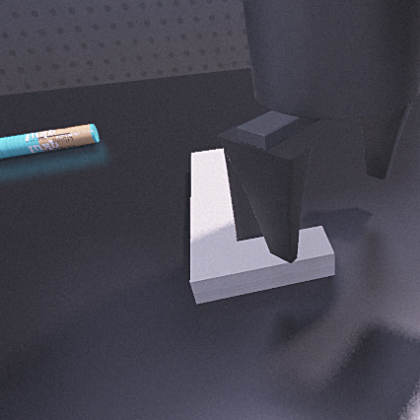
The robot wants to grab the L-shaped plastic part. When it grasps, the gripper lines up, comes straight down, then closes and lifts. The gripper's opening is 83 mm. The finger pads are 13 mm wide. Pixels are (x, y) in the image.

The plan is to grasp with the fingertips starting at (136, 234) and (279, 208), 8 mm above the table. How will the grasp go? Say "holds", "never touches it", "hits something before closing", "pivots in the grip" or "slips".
holds
